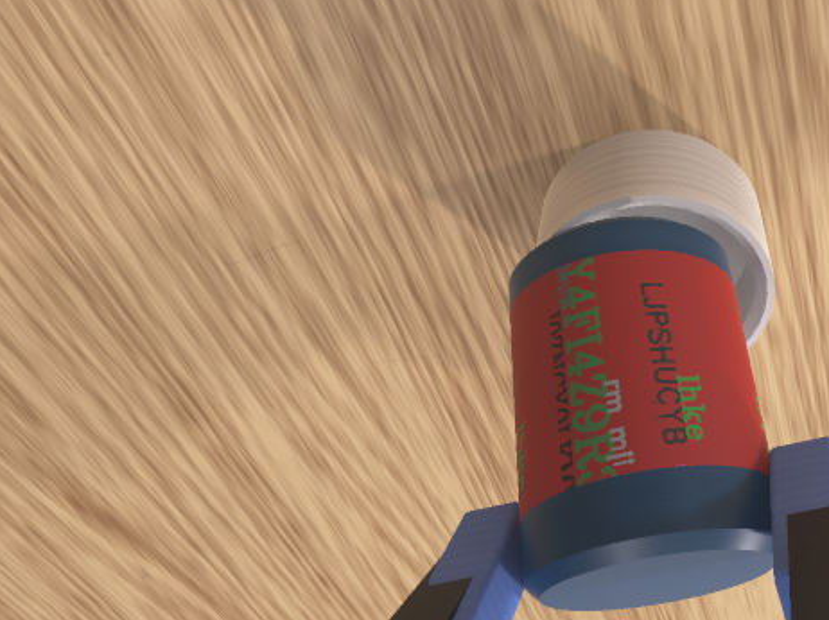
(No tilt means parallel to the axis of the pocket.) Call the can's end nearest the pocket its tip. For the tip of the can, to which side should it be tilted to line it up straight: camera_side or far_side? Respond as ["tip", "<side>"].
["tip", "far_side"]

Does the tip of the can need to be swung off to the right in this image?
Yes.

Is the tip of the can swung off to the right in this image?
No.

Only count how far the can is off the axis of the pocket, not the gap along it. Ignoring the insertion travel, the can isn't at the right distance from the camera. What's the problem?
It's too close to the camera.

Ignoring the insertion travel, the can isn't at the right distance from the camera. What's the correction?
Move it farther from the camera.

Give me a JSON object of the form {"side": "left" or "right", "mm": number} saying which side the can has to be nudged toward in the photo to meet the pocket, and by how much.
{"side": "right", "mm": 6.0}

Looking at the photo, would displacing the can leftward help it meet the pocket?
No
